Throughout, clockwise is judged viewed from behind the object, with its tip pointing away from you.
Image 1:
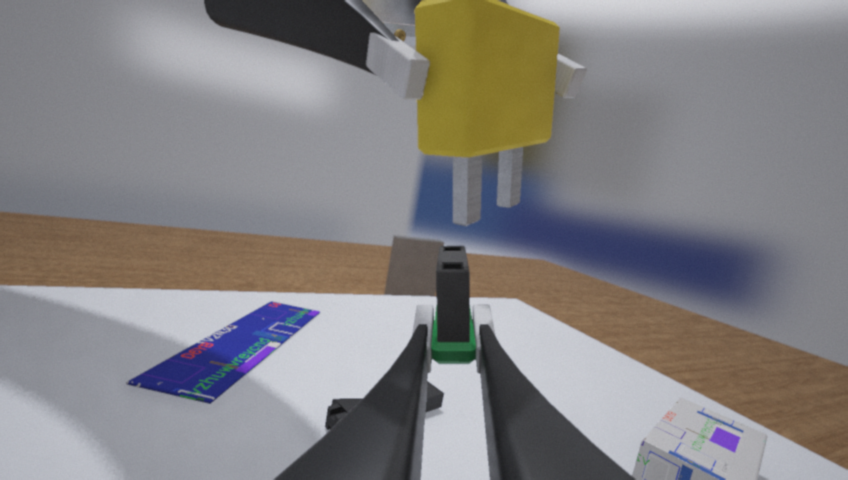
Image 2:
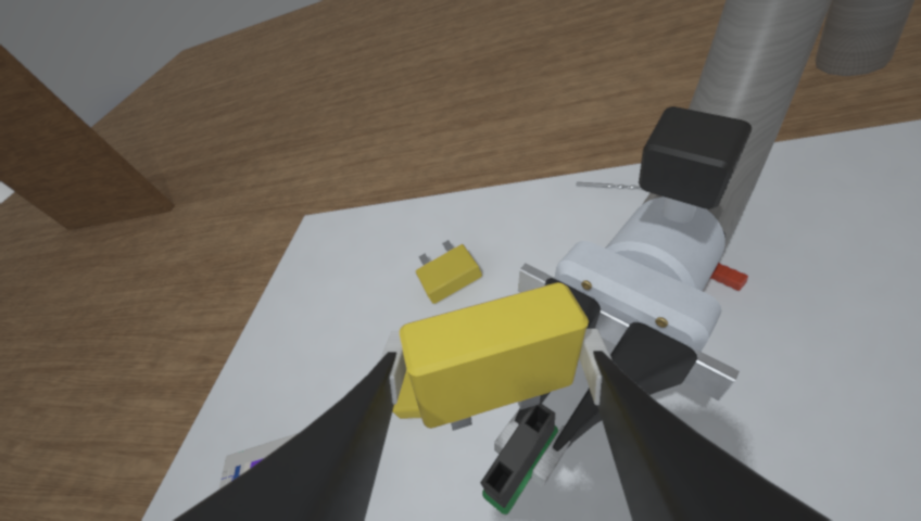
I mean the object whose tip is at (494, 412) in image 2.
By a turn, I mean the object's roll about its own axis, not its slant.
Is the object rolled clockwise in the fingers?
no
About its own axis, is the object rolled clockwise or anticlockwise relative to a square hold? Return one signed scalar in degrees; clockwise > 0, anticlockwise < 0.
-18
